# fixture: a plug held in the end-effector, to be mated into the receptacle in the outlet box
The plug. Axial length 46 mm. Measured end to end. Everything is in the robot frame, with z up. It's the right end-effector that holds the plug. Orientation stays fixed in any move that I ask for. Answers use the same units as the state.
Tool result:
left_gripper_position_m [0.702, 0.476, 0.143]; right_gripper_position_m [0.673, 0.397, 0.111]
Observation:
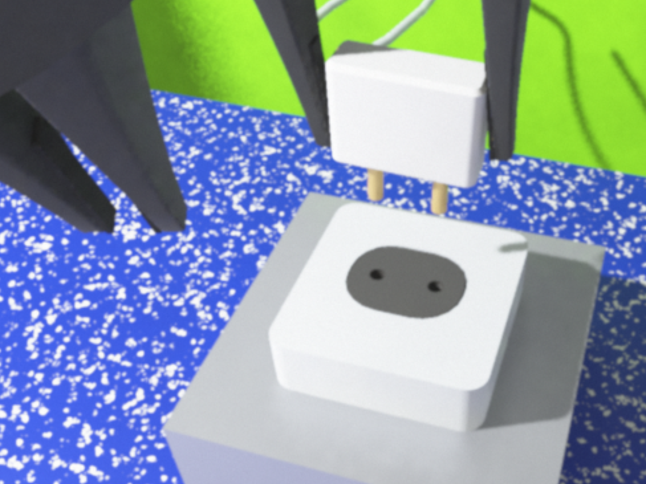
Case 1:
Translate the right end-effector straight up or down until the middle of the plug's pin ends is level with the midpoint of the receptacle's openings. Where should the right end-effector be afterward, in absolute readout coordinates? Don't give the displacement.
[0.673, 0.397, 0.082]
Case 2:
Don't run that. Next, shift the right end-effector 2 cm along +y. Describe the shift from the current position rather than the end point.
[0.000, 0.020, 0.000]
